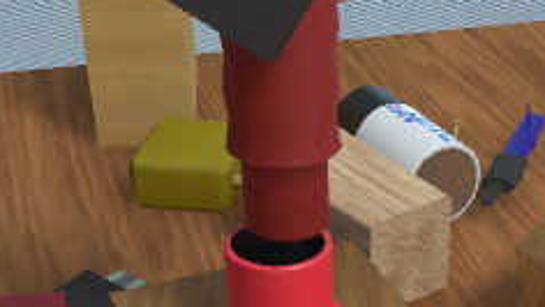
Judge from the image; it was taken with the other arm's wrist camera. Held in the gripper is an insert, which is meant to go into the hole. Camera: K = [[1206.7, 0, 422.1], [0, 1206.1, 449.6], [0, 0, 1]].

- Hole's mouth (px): [277, 242]
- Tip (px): [287, 223]
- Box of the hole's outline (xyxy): [229, 219, 325, 266]
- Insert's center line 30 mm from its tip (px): [281, 84]
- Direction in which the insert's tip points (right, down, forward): [-0.03, 0.80, 0.59]
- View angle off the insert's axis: 64 deg
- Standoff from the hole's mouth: 4.4 mm
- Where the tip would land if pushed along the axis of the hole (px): [287, 241]
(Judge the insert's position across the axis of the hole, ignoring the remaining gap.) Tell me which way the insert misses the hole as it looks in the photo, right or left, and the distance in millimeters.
Right, 2.2 millimeters
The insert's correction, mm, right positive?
-2.2 mm
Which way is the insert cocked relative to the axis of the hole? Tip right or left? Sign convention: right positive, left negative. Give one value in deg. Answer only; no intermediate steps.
0
